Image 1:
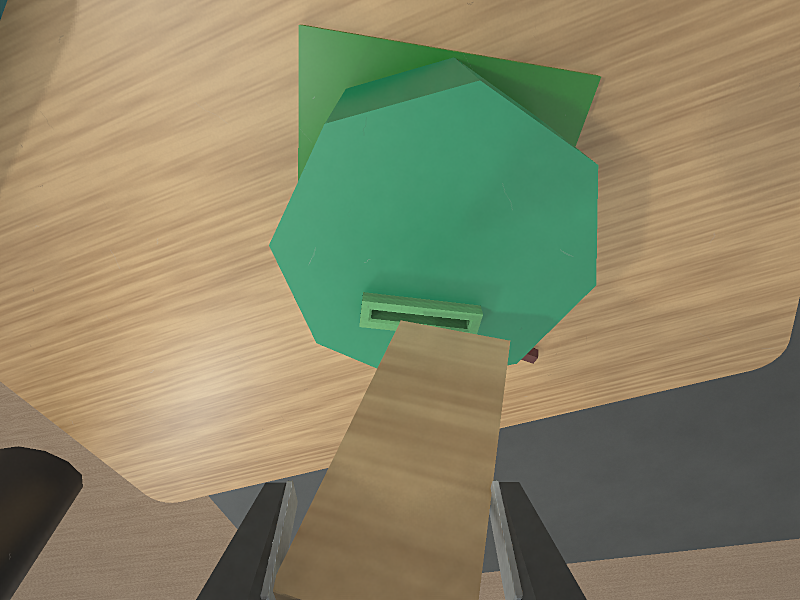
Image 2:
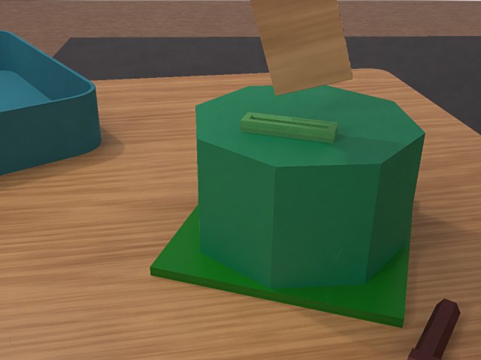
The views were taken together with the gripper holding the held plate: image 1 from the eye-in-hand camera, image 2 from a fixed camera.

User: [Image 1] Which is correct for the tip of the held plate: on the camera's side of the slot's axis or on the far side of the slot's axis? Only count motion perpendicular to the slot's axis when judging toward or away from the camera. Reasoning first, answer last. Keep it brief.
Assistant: Image 1: tip at (453, 334), slot at (420, 320)
Image 2: tip at (313, 86), slot at (289, 121)
Let g be the gap along the axis, d the offset away from image 1's camera, and s the offset to the right in image 1
s ≈ 9.6 mm
In image 1 it looks 4.7 mm out along the axis: 0.61 g + 0.79 d - 0.05 s = 4.7
In image 2 it looks 14.8 mm out along the axis: 0.93 g - 0.36 d + 0.03 s = 14.8
Solving: g = 14.0 mm, d = -4.2 mm
Final answer: camera's side

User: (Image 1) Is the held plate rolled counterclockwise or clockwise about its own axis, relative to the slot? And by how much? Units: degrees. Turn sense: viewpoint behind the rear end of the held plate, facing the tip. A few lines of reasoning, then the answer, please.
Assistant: Across its tip, its midline runs from (400, 324) to (509, 344)
Matched to the slot, that would run from (401, 319) to (507, 350)
So it's rolled about 7° counterclockwise
Final answer: counterclockwise, 7°

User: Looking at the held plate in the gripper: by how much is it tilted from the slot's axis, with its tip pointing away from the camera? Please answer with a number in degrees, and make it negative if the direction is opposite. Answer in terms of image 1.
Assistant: 3

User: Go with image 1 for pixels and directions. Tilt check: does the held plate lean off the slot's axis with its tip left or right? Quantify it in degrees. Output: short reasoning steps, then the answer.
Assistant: Tip at (453, 334)
50 mm back along its center line: (408, 482)
If it were straight, that would be at (481, 493)
The difference has a component of 70.7 px left
At about 5.01 px/mm, that's 70.7 / 5.01 = 14.1 mm
Its rear end leans asin(14.1 / 50) = 16° that way, so its tip points right
Final answer: right, 16°
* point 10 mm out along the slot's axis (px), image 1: (422, 340)
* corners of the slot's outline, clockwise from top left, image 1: (371, 310), (470, 321), (467, 330), (370, 319)
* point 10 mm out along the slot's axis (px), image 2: (290, 98)
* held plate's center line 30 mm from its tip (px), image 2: (296, 14)
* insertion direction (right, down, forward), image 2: [-0.01, 0.89, 0.46]
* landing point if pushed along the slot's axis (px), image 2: (311, 118)
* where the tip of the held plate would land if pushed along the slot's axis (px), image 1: (448, 306)
